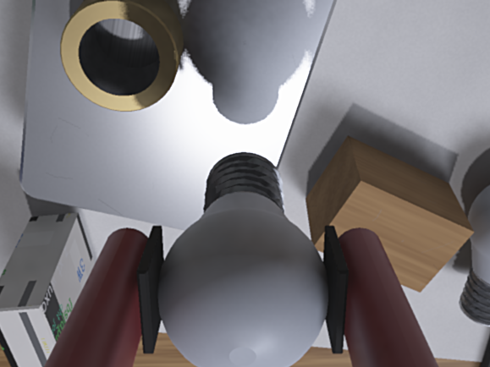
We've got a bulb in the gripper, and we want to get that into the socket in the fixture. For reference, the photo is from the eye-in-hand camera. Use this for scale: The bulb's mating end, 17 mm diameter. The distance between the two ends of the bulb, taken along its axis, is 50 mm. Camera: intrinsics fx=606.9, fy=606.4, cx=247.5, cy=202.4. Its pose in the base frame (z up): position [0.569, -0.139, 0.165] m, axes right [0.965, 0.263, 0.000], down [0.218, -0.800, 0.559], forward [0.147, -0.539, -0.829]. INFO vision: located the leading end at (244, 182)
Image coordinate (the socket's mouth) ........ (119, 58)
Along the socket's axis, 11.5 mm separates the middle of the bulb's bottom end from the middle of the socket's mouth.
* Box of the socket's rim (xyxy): [78, 18, 159, 95]
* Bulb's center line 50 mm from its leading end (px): (242, 355)
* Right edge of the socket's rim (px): (159, 67)
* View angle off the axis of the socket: 24°
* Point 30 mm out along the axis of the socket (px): (88, 121)
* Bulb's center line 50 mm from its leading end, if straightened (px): (242, 355)
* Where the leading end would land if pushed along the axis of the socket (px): (244, 156)
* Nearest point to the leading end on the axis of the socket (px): (109, 79)

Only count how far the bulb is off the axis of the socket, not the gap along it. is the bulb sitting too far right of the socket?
yes

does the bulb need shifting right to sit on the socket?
no

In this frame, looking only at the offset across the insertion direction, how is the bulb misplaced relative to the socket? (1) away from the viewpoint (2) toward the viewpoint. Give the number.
1

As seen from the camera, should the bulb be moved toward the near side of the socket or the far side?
near

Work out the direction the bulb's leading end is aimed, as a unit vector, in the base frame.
[0.00, 0.00, -1.00]

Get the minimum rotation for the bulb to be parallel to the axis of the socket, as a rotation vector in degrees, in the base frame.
[0, 0, 0]

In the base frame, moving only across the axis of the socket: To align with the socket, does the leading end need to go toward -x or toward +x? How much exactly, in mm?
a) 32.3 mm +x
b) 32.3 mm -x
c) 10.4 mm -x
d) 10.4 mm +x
b
